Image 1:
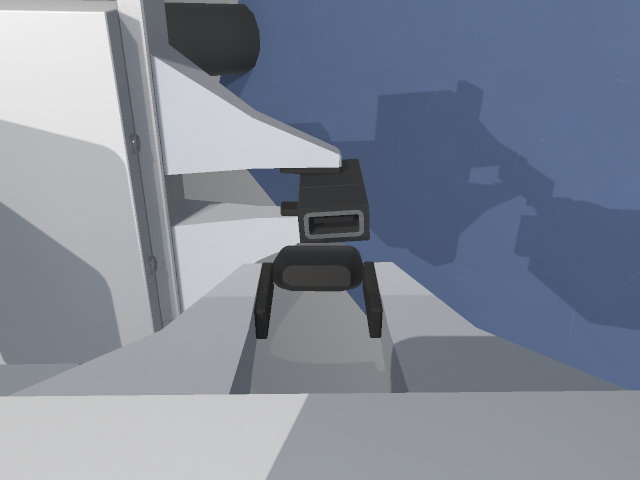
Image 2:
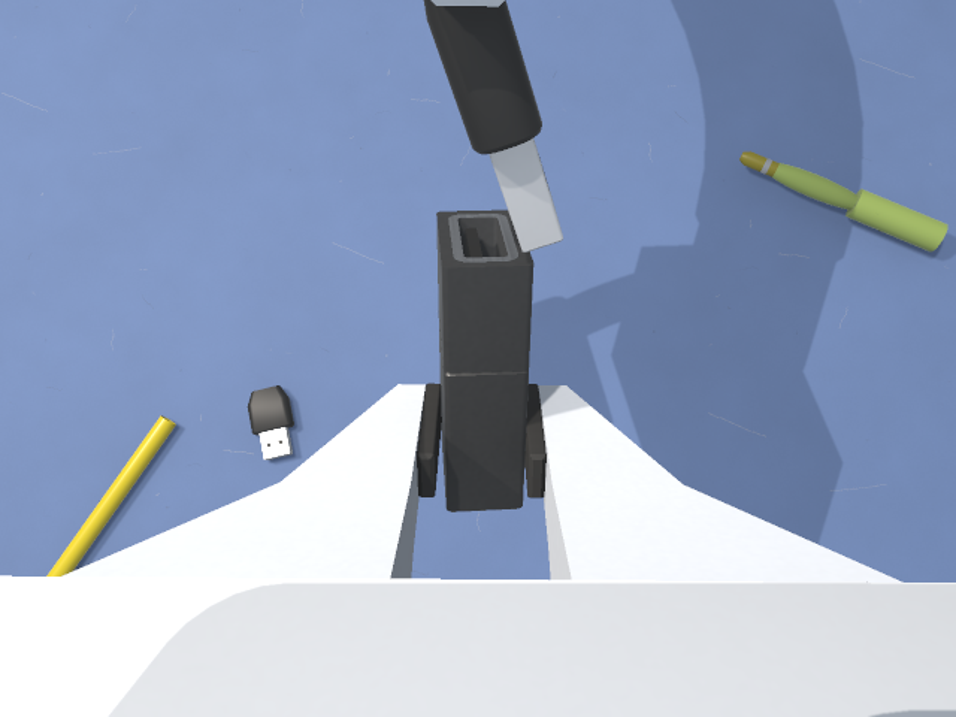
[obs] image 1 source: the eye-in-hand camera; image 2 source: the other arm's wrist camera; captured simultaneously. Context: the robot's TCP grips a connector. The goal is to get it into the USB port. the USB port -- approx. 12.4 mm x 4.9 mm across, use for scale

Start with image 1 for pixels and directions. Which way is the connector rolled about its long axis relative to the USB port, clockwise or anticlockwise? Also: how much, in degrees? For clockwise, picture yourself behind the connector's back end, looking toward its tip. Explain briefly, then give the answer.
Across its tip, its midline runs from (296, 251) to (345, 251)
Matched to the USB port, that would run from (296, 253) to (345, 250)
So it's rolled about 3° clockwise
=> 3° clockwise
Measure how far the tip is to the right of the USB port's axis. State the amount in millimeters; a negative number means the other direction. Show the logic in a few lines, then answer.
Tip at (320, 251), USB port at (334, 224)
Gap along the axis ≈ 2.6 mm
Pushed straight in, it lands at (320, 246)
Its miss has a component of 14.1 px to the left
Scale that way ≈ 4.03 px/mm
Offset = 14.1 / 4.03 = 3.5 mm
=> -3.5
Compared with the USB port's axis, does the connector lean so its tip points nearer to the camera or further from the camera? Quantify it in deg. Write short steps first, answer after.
Tip at (320, 251)
30 mm back along its center line: (316, 277)
If it were straight, that would be at (322, 325)
The difference has a component of 43.0 px nearer to the camera
At about 4.32 px/mm, that's 43.0 / 4.32 = 10.0 mm
Its back end leans asin(10.0 / 30) = 19° that way, so its tip points further from the camera
=> 19° further
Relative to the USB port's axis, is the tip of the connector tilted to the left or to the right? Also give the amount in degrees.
1° right
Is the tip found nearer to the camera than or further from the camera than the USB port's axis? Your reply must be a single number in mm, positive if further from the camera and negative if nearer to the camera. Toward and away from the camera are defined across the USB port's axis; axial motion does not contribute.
6.1
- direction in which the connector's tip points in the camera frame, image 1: [0.03, -0.14, 0.99]
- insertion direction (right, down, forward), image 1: [-0.01, -0.46, 0.89]
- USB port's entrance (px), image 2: (481, 236)
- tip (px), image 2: (538, 225)
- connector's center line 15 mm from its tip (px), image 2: (496, 94)
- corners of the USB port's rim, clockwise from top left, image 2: (457, 218), (497, 217), (508, 257), (463, 258)
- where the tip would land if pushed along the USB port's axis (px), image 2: (537, 247)
